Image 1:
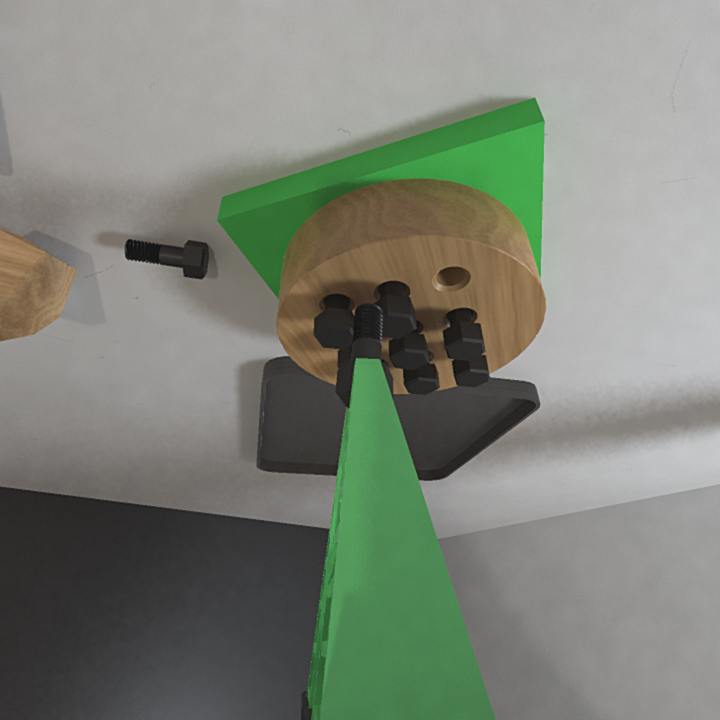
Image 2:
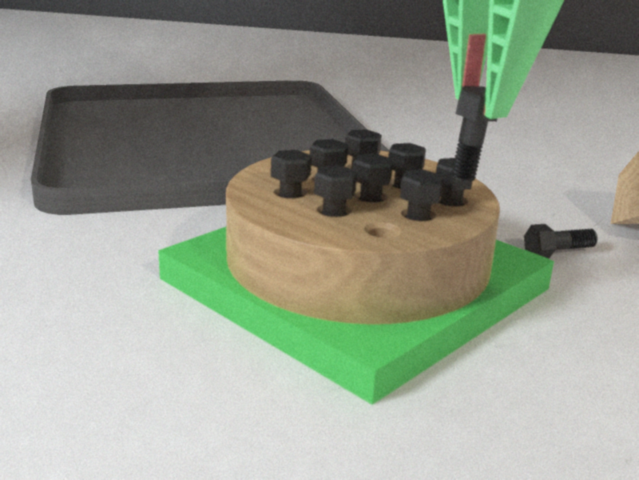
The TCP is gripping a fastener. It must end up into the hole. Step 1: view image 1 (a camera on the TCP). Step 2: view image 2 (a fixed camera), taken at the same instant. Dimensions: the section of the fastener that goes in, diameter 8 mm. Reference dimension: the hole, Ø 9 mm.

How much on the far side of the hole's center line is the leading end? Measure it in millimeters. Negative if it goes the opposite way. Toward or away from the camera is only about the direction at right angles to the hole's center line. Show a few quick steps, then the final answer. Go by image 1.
Image 1: leading end at (368, 311), hole at (451, 279)
Image 2: leading end at (463, 177), hole at (382, 229)
Let g be the gap along the axis, d the offset away from image 1's camera, and s the offset to the right in image 1
s ≈ -24.6 mm
In image 1 it looks 4.4 mm out along the axis: 0.76 g + 0.65 d + 0.08 s = 4.4
In image 2 it looks 23.8 mm across the axis (right is positive): -0.68 d - 0.73 s = 23.8
Solving: g = 15.7 mm, d = -8.6 mm
Answer: -8.6

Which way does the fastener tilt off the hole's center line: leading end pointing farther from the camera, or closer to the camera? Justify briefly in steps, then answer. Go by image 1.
If it were straight, the fastener would be seen about 52° from end-on
It's seen about 49° from end-on
Its tail end leans 52 - 49 = 3° closer to the camera, so its leading end points farther from the camera
Answer: farther

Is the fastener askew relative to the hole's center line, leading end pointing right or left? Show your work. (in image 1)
Leading end at (368, 311)
10 mm back along its center line: (367, 340)
If it were straight, that would be at (369, 341)
The difference has a component of 1.8 px left
At about 3.74 px/mm, that's 1.8 / 3.74 = 0.5 mm
Its tail end leans asin(0.5 / 10) = 3° that way, so its leading end points right
Answer: right

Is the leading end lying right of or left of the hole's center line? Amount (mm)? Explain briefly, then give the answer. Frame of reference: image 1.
Leading end at (368, 311), hole at (451, 279)
Gap along the axis ≈ 15.5 mm
Pushed straight in, it lands at (367, 270)
Its miss has a component of 82.4 px left
Scale that way ≈ 3.35 px/mm
Offset = 82.4 / 3.35 = 24.6 mm
Answer: left, 24.6 mm
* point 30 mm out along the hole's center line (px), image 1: (464, 364)
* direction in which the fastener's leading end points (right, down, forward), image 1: [0.05, -0.82, 0.57]
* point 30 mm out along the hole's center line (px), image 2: (390, 137)
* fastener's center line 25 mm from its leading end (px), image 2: (479, 100)
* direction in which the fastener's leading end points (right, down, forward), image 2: [-0.12, 0.89, 0.45]
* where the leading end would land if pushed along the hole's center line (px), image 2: (457, 222)
